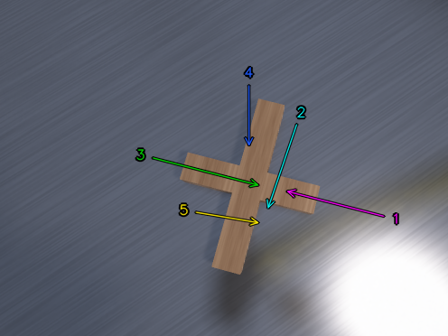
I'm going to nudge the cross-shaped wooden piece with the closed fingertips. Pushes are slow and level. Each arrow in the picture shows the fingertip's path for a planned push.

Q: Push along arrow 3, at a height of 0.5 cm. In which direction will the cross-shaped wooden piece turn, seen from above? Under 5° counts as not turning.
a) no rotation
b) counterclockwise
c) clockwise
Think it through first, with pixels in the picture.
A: The push goes from [152, 157] to [257, 184].
In the picture, it goes mostly right.
The center of mass is at [250, 184].
The push's line passes through the center of mass.
Pushing right, through the center of mass, slides it with almost no turn.
Answer: a
